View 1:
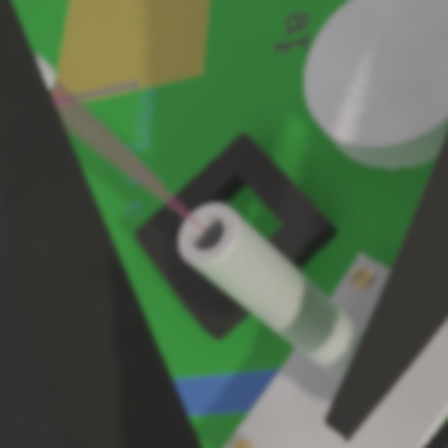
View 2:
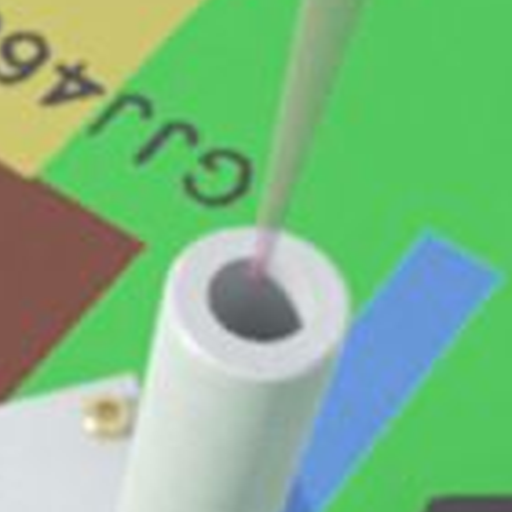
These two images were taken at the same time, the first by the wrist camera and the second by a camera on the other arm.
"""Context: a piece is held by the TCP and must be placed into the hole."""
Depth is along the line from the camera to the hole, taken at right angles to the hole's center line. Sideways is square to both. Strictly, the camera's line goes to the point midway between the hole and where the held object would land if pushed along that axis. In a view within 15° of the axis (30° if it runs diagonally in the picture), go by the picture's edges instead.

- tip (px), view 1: x=202, y=227
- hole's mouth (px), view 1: x=207, y=233
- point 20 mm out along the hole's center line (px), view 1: x=156, y=188
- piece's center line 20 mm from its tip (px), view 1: x=149, y=182
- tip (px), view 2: x=256, y=273
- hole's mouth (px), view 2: x=259, y=299
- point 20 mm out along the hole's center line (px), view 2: x=312, y=113
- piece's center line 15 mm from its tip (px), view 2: x=296, y=132
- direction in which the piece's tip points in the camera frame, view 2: [-0.03, 0.50, 0.86]
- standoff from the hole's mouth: 3 mm
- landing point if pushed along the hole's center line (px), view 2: x=248, y=302
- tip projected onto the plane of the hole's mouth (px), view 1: x=210, y=234
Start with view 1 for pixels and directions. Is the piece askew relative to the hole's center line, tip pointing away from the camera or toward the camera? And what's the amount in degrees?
0°
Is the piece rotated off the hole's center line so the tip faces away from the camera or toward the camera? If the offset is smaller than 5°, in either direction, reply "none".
none
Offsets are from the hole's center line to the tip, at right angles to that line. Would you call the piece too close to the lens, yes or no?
Yes
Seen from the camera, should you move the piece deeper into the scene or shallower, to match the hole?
Deeper
